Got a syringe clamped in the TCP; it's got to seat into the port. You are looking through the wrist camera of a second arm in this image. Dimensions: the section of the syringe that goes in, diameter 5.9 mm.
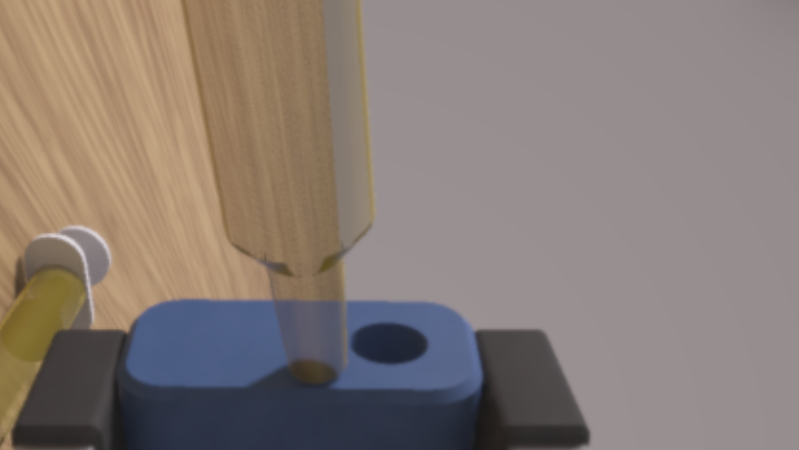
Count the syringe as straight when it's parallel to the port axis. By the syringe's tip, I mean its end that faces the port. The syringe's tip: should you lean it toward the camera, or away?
toward
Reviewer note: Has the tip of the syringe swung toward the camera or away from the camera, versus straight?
The tip has swung 8° away from the camera.
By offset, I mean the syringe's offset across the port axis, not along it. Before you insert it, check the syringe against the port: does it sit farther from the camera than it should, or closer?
Closer
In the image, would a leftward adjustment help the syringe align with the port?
No
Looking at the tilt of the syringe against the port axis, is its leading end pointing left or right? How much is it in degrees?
right, 6°
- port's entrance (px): (388, 342)
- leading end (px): (318, 363)
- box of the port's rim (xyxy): [349, 322, 428, 364]
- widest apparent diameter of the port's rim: 79 px
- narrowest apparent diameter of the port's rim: 42 px
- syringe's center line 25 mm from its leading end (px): (279, 64)
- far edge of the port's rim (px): (388, 322)
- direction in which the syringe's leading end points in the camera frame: [0.11, 0.68, 0.73]
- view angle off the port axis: 58°
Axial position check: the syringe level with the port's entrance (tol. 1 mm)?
yes
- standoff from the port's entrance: 0.5 mm
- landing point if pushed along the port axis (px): (318, 369)
